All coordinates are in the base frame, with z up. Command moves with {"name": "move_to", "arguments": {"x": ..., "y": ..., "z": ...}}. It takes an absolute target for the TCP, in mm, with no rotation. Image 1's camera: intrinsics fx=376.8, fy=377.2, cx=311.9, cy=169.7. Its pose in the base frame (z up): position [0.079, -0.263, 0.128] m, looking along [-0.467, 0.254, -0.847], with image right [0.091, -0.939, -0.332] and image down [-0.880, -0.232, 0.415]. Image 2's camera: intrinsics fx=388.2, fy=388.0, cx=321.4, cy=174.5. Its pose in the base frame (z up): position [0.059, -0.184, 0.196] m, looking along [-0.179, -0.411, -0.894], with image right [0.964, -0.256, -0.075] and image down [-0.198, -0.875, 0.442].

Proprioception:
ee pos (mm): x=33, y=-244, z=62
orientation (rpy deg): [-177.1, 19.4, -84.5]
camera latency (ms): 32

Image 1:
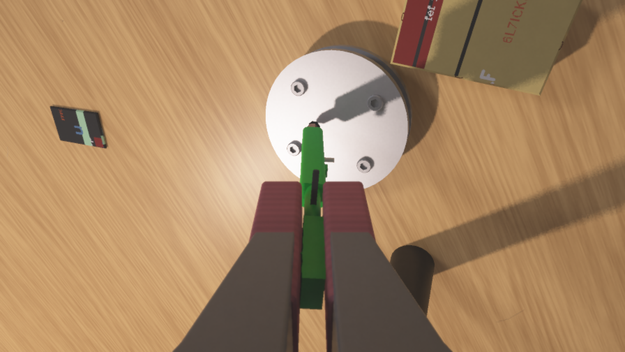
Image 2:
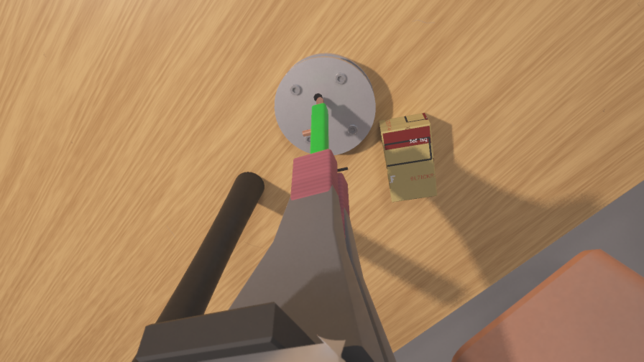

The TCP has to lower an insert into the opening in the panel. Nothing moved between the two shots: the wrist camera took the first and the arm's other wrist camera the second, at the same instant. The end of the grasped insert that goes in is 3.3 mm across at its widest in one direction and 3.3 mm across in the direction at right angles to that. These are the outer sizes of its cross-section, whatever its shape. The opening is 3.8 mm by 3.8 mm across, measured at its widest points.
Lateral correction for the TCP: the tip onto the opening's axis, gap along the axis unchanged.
{"name": "move_to", "arguments": {"x": 32, "y": -244, "z": 62}}
